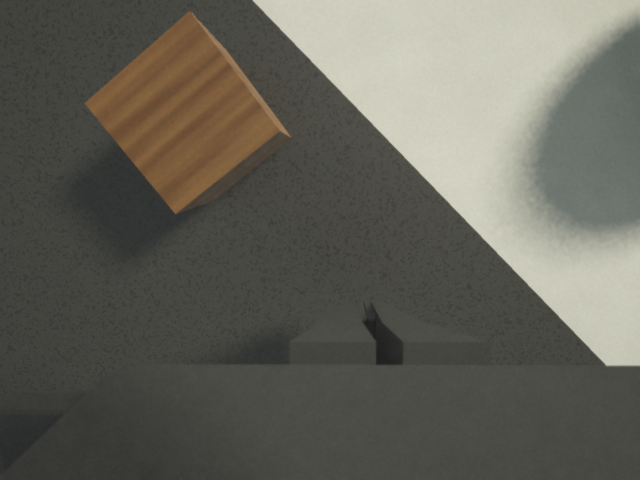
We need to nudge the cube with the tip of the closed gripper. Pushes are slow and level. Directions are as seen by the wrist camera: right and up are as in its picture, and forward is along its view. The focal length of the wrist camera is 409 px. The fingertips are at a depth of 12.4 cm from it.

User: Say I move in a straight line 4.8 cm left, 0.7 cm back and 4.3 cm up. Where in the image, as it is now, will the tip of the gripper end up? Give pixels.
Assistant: (195, 180)

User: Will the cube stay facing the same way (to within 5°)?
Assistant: No.

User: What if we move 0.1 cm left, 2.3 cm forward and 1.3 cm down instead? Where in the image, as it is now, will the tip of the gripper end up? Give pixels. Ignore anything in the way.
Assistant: (352, 350)
